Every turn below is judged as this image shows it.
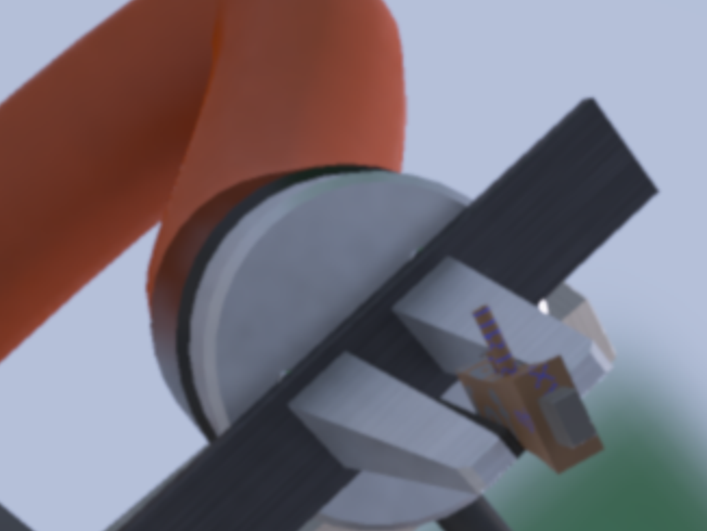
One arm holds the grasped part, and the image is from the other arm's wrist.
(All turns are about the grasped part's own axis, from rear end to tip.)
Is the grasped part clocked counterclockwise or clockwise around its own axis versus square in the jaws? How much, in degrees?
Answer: clockwise, 15 degrees
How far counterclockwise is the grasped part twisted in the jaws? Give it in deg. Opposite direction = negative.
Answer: -15
